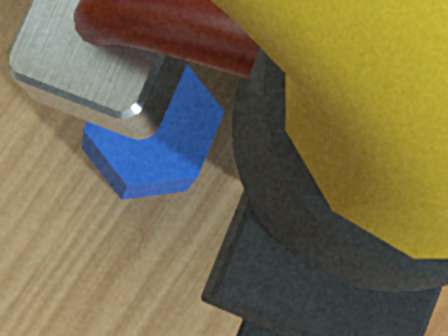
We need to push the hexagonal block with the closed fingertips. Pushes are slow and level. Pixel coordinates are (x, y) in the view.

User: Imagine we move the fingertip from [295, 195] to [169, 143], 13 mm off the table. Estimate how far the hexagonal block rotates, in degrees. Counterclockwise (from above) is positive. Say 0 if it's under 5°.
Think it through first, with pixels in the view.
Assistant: In the view, it goes mostly left.
The center of mass is at [150, 130]. Projected to the push's height, it's at [148, 134].
The push's line passes through the center of mass.
Pushing left, through the center of mass, slides it with almost no turn.
Answer: 0
